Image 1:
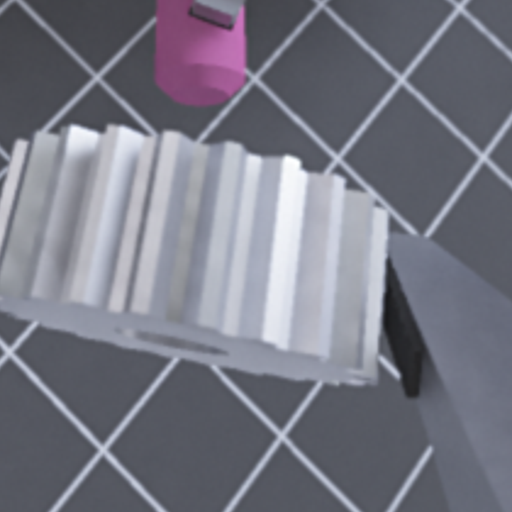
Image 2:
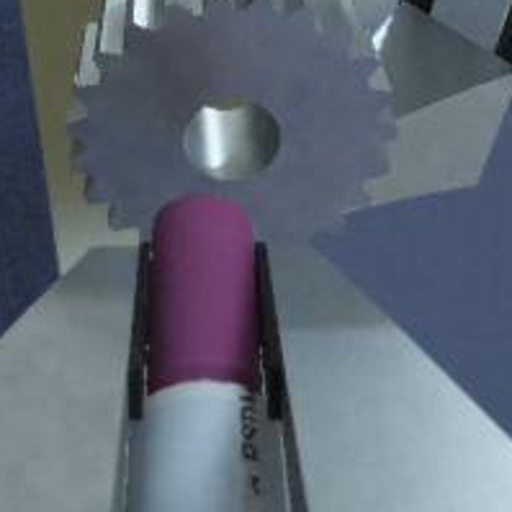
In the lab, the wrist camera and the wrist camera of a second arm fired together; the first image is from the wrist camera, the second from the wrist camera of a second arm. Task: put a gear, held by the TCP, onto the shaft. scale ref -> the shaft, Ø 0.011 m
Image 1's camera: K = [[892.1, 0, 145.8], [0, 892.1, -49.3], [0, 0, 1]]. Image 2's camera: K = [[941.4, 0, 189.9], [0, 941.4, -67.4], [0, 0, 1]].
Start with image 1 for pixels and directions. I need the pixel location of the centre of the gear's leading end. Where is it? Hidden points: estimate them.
[195, 191]
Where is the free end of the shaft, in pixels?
[199, 96]
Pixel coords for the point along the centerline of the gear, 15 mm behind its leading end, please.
[171, 336]
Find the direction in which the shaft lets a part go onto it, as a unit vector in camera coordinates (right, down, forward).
[0.03, -0.88, 0.48]
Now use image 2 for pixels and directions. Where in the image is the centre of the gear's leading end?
[232, 140]
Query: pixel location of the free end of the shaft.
[201, 213]
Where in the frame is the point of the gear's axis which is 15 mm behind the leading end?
[225, 76]
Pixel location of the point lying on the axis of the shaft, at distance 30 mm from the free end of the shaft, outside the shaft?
[199, 44]
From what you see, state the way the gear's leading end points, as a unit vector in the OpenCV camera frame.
[0.02, 0.40, -0.92]
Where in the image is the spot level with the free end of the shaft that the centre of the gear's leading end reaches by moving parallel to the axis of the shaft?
[236, 219]
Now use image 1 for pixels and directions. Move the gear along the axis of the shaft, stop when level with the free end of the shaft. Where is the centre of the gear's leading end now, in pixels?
[196, 84]
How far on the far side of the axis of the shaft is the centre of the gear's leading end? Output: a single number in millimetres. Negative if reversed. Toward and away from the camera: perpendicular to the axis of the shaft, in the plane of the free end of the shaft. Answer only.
-4.0
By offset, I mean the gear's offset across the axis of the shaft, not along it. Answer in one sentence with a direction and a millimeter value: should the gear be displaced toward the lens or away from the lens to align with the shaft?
It should be displaced 4.0 mm away from the lens.
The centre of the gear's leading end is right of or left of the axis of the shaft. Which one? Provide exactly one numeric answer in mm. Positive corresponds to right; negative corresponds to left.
-0.4
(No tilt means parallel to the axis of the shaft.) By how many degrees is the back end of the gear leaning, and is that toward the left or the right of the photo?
9.2°, toward the left.
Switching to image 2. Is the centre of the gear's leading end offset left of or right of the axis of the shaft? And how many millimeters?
Right, 3.9 mm
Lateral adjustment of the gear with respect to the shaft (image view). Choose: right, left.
Left
